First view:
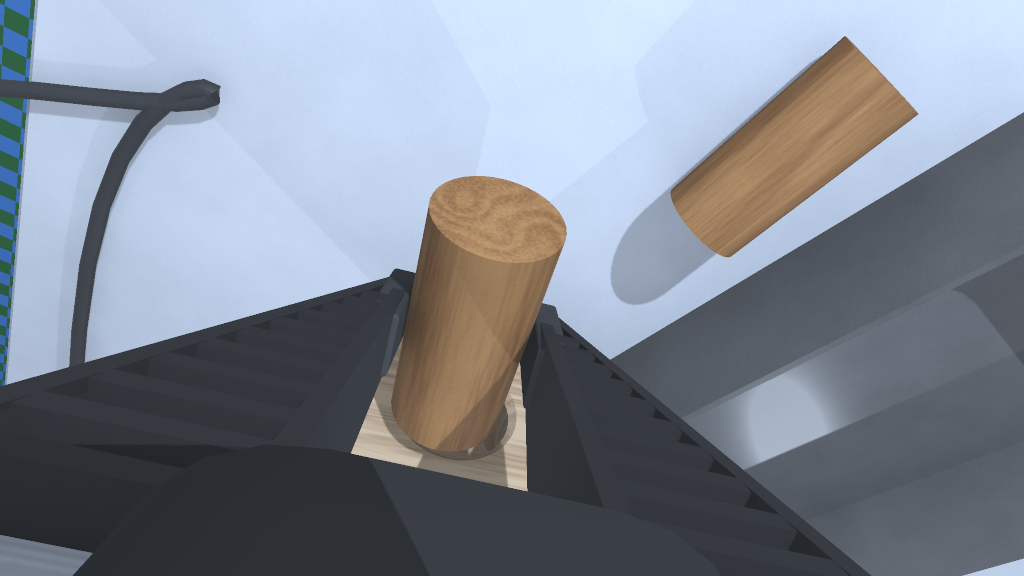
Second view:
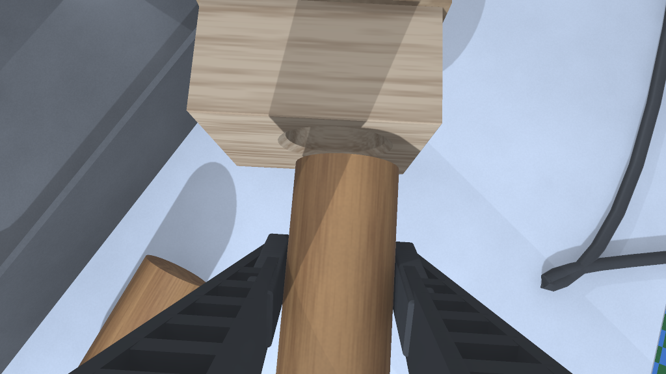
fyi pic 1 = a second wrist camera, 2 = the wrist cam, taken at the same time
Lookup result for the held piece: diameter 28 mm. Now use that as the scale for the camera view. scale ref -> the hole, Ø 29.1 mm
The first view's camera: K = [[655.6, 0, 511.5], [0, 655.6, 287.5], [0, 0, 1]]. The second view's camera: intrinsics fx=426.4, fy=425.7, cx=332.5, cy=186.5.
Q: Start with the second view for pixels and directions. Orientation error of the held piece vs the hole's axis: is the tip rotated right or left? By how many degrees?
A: Right, 1°
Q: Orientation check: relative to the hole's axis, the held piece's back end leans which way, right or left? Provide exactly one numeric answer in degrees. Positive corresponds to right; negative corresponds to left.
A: -1
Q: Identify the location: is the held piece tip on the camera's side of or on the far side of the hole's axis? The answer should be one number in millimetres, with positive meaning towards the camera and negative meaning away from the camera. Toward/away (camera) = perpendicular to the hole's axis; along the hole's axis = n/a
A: 6.2
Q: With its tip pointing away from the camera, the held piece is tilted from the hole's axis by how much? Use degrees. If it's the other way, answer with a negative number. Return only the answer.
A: 1
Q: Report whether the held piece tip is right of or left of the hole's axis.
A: Right
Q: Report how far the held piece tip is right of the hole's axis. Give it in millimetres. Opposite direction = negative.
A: 3.6
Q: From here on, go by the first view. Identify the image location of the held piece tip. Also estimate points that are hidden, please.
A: (445, 405)
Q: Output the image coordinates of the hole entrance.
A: (457, 408)
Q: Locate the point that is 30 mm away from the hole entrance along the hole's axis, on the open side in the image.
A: (477, 332)
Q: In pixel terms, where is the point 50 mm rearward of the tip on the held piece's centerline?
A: (487, 258)
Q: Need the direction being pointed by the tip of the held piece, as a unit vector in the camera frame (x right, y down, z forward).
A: [-0.24, 0.73, 0.64]
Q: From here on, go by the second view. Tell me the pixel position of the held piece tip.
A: (347, 167)
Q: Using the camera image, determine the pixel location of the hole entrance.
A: (335, 145)
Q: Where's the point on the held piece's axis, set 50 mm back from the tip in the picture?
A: (333, 362)
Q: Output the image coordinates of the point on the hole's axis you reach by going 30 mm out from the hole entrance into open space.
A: (329, 249)
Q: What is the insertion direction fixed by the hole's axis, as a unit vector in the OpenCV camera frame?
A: [0.05, -0.98, 0.19]
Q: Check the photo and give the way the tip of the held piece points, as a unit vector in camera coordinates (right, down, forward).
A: [0.07, -0.98, 0.20]
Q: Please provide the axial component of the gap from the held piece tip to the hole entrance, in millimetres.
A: 8.1 mm
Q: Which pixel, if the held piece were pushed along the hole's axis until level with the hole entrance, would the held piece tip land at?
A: (348, 139)
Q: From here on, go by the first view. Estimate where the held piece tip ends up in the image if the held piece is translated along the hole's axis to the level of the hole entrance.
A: (441, 423)
